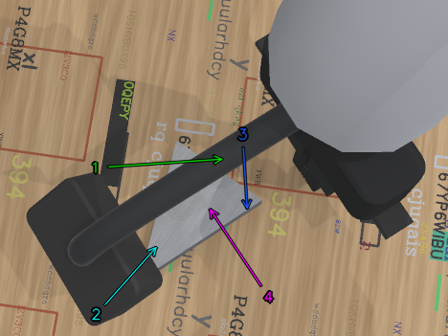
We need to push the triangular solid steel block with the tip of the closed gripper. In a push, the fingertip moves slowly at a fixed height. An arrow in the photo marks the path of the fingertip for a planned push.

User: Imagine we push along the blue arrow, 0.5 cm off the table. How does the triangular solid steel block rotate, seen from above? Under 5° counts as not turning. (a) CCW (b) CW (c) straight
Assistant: b

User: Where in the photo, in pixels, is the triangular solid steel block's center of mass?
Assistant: (193, 208)

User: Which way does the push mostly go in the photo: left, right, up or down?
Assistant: down

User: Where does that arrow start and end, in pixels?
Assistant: From (243, 147) to (247, 208)
